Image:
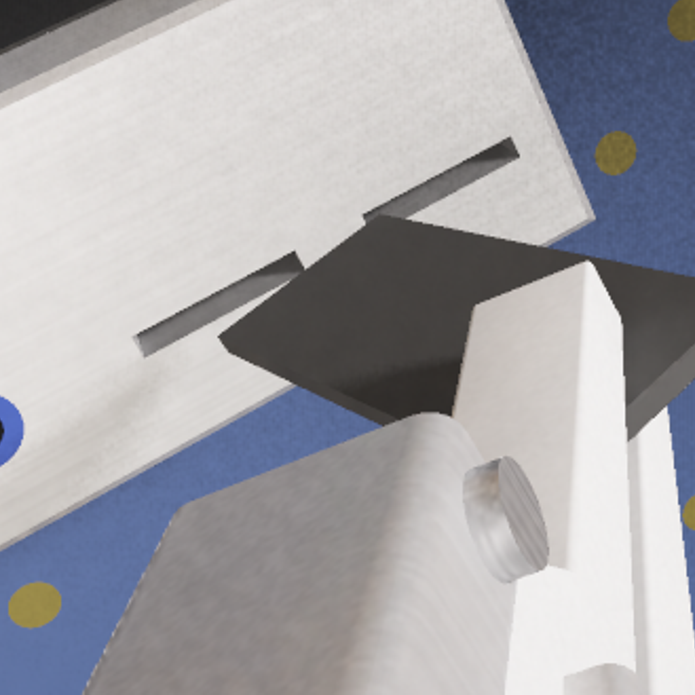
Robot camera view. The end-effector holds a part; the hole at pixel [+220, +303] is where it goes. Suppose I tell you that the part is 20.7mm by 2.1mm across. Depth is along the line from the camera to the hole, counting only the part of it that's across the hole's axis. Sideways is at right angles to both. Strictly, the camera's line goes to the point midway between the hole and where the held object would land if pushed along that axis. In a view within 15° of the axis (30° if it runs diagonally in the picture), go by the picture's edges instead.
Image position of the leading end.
(305, 280)
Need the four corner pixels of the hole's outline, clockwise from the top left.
(131, 336), (295, 250), (306, 271), (144, 358)
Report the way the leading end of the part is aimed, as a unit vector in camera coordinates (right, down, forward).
[-0.57, -0.03, 0.82]
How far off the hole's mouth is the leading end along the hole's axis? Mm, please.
33.1 mm
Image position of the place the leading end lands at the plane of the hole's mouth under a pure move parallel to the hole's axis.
(249, 194)
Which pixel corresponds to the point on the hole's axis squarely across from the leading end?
(269, 410)
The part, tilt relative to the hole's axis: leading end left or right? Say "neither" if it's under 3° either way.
Left
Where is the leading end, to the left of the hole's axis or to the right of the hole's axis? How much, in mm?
9.2 mm right
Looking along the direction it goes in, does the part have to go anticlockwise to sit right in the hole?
No
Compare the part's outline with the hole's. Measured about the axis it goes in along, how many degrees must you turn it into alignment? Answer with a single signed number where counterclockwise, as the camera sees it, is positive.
-4 degrees
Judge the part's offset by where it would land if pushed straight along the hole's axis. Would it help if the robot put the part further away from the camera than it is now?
Yes
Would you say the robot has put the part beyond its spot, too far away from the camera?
No
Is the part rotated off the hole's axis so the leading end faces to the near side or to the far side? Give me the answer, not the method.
Far side
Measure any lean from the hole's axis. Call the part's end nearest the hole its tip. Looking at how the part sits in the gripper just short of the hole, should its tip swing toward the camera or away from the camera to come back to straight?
Its tip should swing 4° toward the camera.
